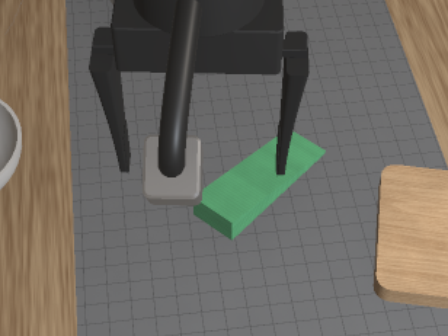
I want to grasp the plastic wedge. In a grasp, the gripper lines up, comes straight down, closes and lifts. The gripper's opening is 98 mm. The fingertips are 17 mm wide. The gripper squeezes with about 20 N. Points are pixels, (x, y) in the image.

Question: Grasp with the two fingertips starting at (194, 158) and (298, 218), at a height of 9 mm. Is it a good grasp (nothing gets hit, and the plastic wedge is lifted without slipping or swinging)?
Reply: Yes.
